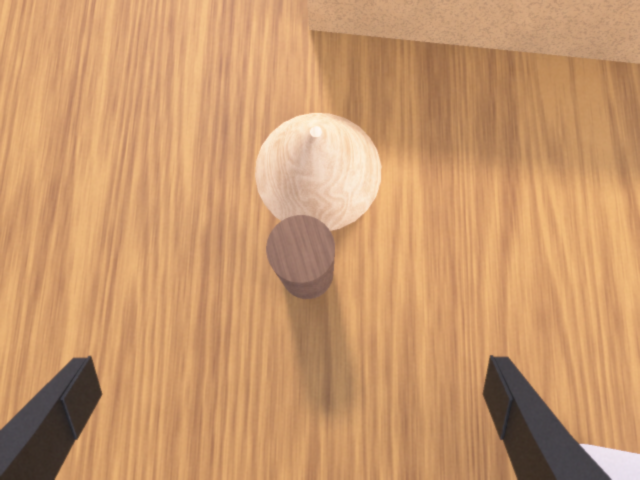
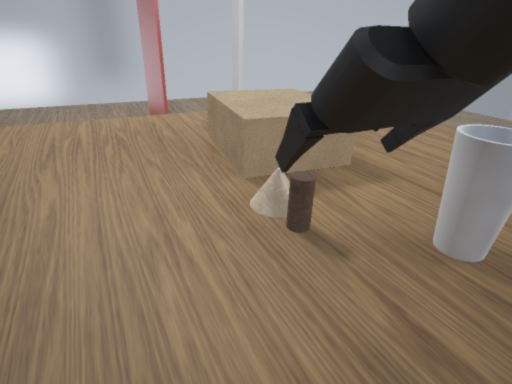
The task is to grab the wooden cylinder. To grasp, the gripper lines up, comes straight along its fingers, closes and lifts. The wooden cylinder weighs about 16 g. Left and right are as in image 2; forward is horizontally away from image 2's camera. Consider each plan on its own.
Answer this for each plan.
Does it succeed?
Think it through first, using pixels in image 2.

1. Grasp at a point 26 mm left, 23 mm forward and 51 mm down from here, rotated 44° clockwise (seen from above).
Open fingertips: [244, 189] and [353, 206]
Their height above the table: 41 mm
Way in: clear.
The fingers overlap it by 3 mm from their tips.
They meet a corner or a slope.
That's too steep for friction to hold.
Answer: No.

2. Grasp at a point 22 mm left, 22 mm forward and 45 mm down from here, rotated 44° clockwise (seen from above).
Open fingertips: [248, 184] and [359, 200]
Their height above the table: 47 mm
Way in: clear.
The fingers overlap it by 4 mm from their tips.
They meet a corner or a slope.
That's too steep for friction to hold.
Answer: No.

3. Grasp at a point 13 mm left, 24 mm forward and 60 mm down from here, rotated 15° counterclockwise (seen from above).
Open fingertips: [270, 223] and [339, 189]
Their height above the table: 32 mm
Way in: clear.
The fingers overlap it by 6 mm from their tips.
They only catch its edge, so the first finger pushes it aside.
Answer: No.

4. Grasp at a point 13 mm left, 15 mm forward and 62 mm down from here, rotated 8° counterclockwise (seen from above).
Open fingertips: [266, 228] and [346, 197]
Their height above the table: 30 mm
Way in: clear.
Between the pads: nothing. They close 5 mm to the side of it.
Answer: No.

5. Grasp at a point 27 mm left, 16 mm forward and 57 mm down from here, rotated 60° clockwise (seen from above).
Open fingertips: [248, 191] and [350, 222]
Their height above the table: 35 mm
Way in: clear.
Between the pads: nothing. They close 5 mm to the side of it.
Answer: No.
